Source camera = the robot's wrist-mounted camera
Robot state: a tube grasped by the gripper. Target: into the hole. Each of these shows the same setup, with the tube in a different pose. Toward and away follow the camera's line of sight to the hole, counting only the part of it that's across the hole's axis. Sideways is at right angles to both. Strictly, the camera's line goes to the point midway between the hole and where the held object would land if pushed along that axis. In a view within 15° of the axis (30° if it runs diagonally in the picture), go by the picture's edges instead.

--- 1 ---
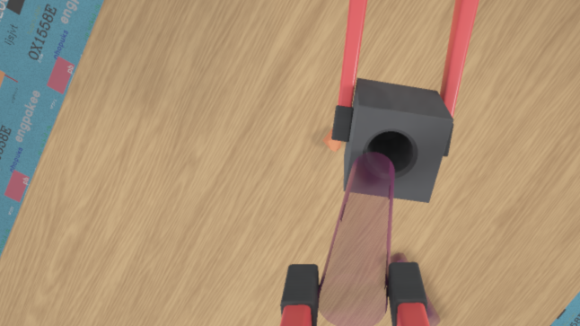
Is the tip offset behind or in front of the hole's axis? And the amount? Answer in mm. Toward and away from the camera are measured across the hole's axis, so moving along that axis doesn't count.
7 mm behind
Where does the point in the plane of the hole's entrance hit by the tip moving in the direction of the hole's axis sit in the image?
[372, 169]

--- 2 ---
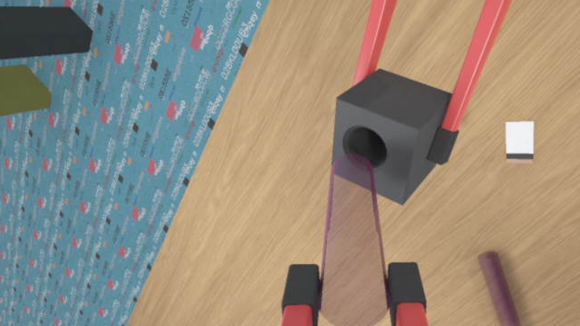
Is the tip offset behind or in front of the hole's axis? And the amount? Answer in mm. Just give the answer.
5 mm behind
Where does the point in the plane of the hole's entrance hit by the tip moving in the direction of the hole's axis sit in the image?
[365, 160]

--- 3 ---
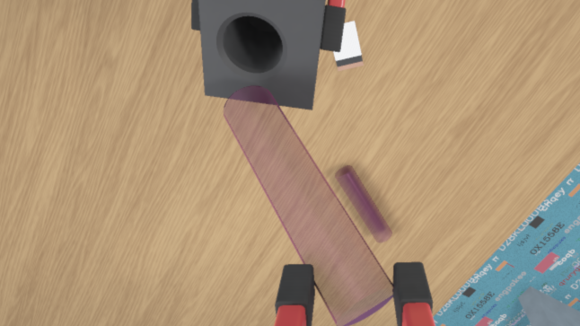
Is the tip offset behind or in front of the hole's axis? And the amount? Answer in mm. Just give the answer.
21 mm behind
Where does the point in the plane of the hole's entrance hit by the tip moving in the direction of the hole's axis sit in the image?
[250, 97]

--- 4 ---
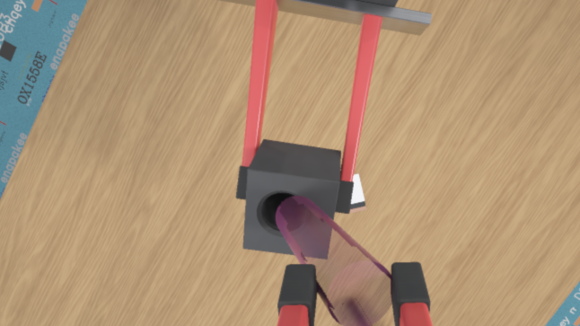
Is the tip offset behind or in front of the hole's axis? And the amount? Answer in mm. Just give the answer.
3 mm in front
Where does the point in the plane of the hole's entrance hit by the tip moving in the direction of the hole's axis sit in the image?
[297, 211]

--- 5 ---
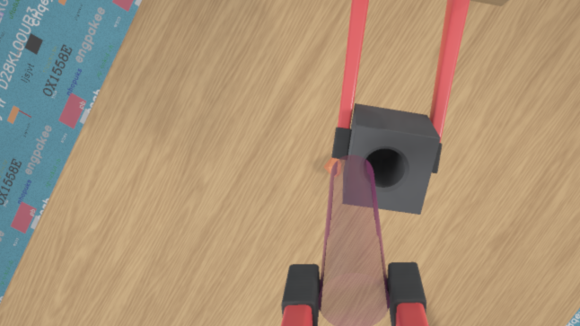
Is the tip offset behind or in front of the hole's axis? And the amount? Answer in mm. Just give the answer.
8 mm in front
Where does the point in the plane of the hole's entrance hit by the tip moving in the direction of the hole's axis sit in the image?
[351, 159]

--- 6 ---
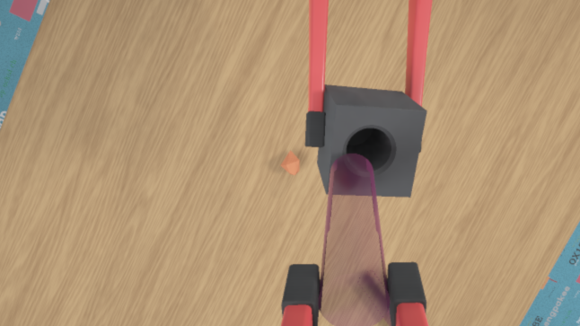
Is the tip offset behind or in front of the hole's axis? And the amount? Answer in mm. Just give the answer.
4 mm behind
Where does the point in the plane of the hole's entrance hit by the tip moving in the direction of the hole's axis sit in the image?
[351, 171]

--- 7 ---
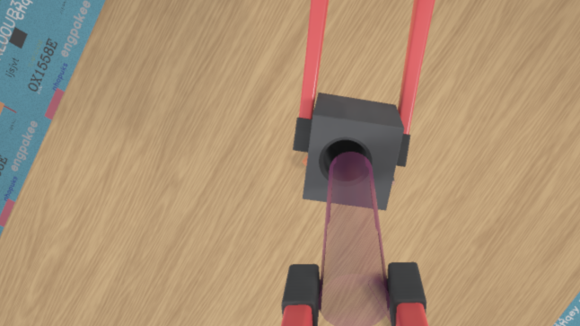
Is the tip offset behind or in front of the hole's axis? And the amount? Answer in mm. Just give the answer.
2 mm behind
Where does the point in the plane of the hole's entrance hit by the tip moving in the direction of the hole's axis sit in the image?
[350, 165]

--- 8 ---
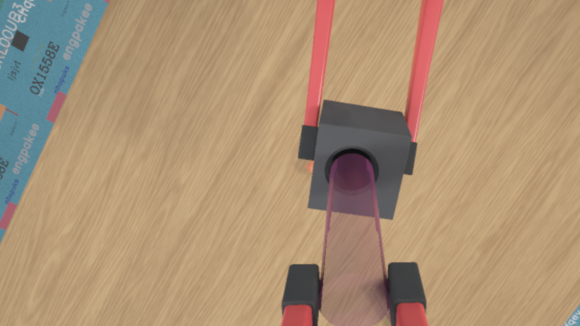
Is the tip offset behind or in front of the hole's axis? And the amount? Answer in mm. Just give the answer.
0 mm
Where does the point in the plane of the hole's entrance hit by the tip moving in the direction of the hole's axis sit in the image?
[351, 171]
